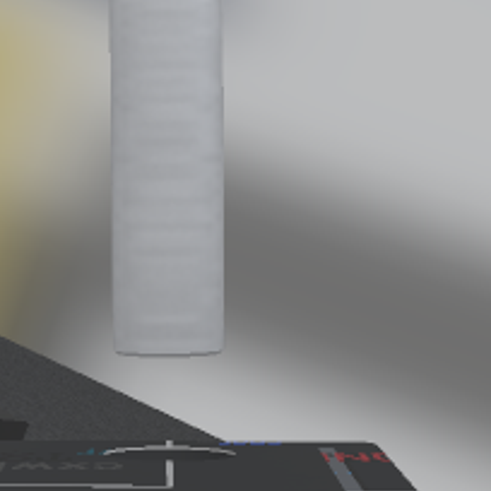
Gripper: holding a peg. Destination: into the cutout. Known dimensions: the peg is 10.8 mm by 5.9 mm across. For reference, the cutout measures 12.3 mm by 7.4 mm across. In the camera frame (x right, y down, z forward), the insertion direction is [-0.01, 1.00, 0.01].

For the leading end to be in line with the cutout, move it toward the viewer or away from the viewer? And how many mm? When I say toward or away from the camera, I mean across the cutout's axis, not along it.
Toward, 4.7 mm
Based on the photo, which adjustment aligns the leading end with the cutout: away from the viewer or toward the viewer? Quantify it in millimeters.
Toward, 4.7 mm
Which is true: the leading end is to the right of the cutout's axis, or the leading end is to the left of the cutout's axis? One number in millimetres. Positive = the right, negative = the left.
-0.2
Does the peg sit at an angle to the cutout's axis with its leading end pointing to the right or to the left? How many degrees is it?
Right, 1°
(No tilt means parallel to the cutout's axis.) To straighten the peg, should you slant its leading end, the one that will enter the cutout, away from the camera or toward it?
toward
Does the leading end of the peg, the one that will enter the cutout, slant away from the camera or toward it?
away
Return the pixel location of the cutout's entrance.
[169, 453]
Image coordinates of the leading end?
[168, 353]
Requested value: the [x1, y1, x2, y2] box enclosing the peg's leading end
[117, 349, 219, 357]
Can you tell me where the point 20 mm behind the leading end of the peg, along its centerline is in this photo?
[167, 145]
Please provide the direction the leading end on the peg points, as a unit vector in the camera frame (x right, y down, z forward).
[0.01, 1.00, 0.05]
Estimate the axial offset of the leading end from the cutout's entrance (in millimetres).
8.8 mm
